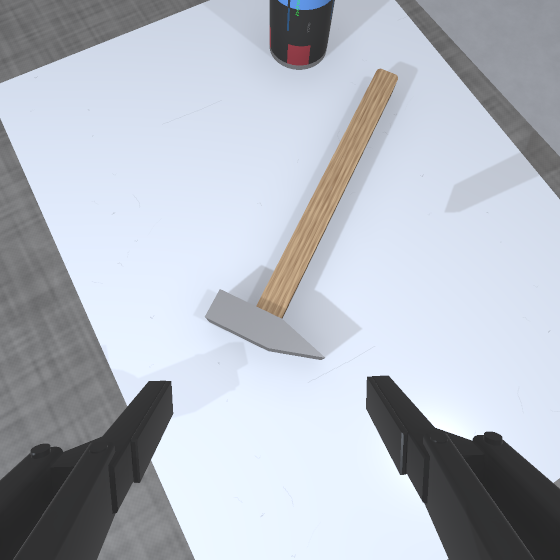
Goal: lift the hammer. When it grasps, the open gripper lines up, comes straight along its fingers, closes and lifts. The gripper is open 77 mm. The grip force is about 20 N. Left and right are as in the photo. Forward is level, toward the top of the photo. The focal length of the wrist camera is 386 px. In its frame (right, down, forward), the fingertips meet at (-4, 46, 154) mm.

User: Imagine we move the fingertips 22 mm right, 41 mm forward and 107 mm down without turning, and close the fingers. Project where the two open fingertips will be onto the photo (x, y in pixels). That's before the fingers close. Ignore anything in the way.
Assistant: (246, 332) and (356, 329)

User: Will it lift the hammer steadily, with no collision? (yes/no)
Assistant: no
